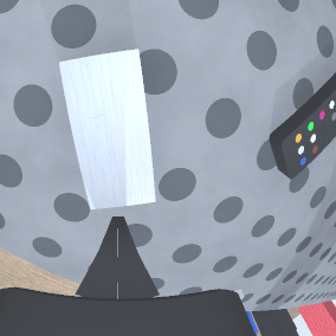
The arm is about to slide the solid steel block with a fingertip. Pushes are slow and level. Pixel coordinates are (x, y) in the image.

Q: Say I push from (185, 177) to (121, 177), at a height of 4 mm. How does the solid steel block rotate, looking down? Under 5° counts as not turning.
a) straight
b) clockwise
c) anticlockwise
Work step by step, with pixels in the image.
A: In the image, it goes mostly left.
The center of mass is at (112, 133).
The push's line passes below the center of mass.
Pushing left, below the center of mass, turns it clockwise.
Answer: b
